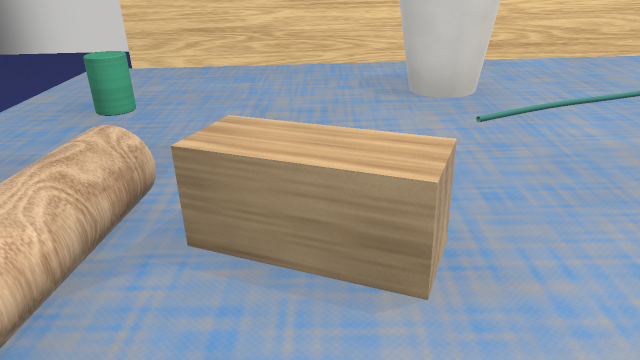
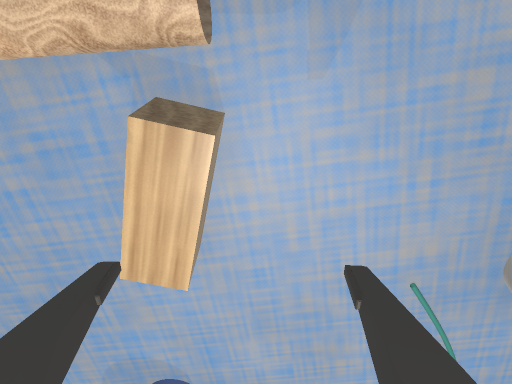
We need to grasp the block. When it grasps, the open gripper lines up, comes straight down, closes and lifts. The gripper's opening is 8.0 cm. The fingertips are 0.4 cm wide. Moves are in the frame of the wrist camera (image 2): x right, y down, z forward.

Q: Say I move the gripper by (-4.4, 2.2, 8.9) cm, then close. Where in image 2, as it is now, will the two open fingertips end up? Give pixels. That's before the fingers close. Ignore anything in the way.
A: (109, 268) and (236, 270)

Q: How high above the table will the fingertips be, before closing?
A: 3.0 cm

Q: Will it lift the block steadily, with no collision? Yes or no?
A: No
